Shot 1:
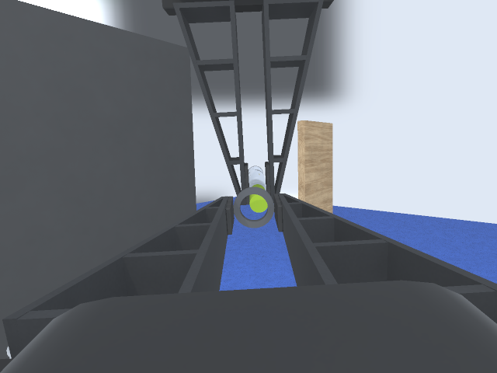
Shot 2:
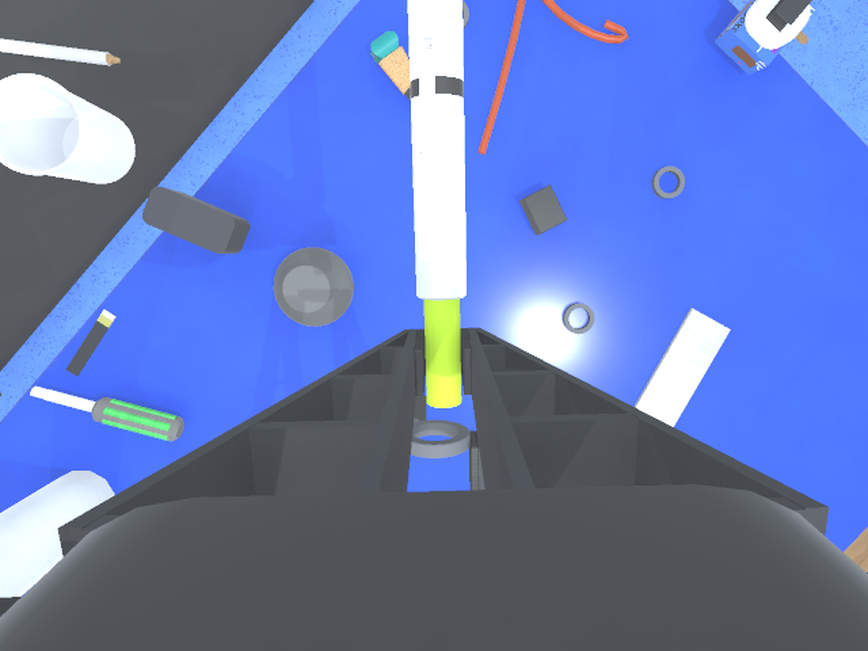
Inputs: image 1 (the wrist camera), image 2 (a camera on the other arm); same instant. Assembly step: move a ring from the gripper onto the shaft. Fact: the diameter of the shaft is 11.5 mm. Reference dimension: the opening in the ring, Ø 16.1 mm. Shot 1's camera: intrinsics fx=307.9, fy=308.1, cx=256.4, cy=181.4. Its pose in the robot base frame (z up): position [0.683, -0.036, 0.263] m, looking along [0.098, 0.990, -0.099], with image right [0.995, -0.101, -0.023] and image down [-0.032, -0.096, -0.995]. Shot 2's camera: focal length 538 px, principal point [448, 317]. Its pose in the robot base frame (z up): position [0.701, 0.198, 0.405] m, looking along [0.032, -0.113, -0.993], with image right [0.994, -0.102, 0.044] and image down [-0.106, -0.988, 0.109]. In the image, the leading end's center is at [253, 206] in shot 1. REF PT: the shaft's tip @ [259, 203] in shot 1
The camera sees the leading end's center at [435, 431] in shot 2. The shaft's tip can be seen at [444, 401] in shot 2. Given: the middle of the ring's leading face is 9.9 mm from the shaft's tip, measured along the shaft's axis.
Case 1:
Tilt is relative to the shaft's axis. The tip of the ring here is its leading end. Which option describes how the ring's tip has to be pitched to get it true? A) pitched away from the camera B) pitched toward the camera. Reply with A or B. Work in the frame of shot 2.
B
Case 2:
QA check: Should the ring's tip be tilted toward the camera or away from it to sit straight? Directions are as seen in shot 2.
The tip should be tilted 2° toward the camera.
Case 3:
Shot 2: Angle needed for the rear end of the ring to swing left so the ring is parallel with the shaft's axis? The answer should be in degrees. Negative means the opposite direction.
-1
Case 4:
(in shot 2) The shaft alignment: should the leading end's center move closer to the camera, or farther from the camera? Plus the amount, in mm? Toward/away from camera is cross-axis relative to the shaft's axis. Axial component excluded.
Farther, 0.8 mm
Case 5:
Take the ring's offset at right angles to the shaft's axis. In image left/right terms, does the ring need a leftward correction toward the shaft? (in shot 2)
No
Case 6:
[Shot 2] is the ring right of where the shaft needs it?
no
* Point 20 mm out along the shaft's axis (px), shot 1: [260, 212]
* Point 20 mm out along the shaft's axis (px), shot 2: [445, 458]
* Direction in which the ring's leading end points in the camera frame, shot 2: [0.00, -0.99, -0.15]
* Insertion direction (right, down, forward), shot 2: [-0.02, -0.98, -0.18]
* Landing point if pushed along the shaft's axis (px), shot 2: [434, 403]
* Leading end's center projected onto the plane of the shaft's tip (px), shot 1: [253, 202]
